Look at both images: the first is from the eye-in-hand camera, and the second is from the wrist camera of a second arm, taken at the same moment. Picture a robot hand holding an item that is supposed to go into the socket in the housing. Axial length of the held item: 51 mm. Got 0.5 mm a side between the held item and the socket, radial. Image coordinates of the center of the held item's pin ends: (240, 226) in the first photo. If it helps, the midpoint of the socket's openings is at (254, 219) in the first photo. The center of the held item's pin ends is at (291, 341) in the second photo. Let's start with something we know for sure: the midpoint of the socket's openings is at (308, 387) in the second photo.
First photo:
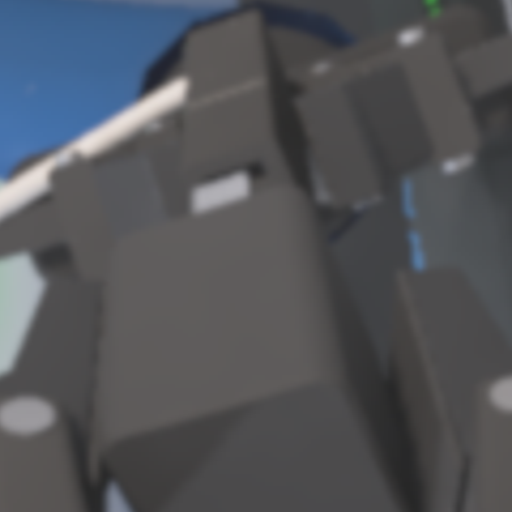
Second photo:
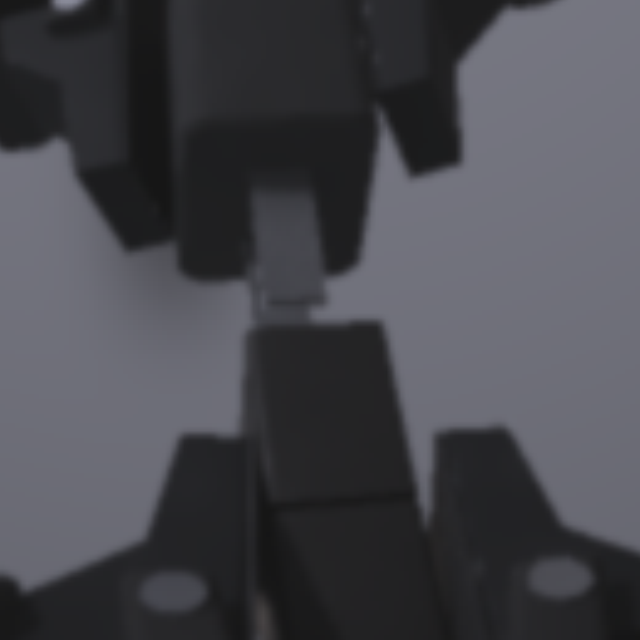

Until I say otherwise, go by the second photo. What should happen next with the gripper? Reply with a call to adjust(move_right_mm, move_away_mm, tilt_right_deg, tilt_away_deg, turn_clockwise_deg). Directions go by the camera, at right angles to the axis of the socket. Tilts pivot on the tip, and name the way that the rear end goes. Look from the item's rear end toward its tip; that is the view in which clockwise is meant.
adjust(1.0, -4.5, -1, 3, 0)
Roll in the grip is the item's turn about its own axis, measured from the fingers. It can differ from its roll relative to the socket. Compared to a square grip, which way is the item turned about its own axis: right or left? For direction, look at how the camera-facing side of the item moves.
right
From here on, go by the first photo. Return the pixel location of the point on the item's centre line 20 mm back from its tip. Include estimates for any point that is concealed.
(250, 322)
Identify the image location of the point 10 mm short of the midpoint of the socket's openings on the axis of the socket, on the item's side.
(257, 258)
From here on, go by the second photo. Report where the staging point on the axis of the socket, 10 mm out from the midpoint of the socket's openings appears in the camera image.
(296, 308)
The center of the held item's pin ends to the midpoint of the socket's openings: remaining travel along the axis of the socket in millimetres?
9 mm
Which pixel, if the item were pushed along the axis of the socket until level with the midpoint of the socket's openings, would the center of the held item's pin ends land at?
(301, 413)
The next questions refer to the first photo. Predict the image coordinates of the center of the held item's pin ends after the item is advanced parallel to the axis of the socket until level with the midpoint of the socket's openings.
(239, 191)
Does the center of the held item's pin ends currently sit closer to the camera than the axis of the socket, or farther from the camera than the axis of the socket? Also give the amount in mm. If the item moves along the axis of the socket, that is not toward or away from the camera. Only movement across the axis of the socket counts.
4 mm closer
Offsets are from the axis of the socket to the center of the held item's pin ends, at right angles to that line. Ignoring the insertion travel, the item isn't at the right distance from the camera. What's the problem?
It's too close to the camera.
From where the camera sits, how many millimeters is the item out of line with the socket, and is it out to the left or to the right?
2 mm, to the left
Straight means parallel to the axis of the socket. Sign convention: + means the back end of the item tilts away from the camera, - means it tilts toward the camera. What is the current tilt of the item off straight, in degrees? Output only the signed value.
+3
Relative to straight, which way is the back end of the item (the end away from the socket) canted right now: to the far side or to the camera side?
Far side
